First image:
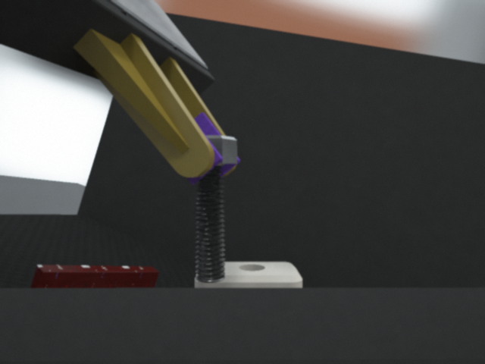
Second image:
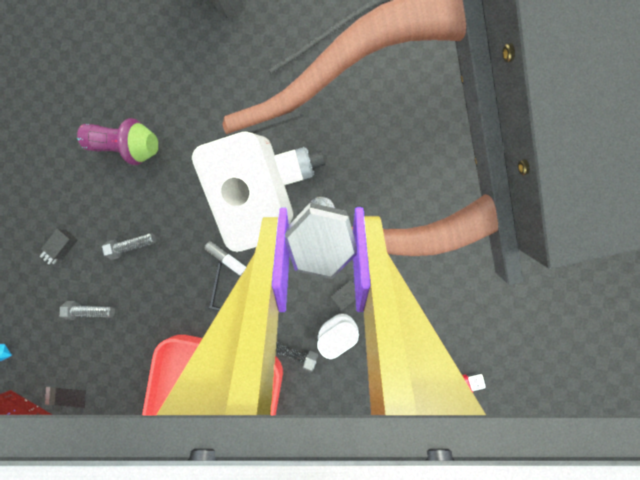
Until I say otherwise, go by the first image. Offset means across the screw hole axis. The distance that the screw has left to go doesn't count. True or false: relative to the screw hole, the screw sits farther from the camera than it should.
False
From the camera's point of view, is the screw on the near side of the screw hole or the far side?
The near side.
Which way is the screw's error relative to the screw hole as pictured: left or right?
Left
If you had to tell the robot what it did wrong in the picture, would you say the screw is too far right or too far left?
I'd say it's too far left.
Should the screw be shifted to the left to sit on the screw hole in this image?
No
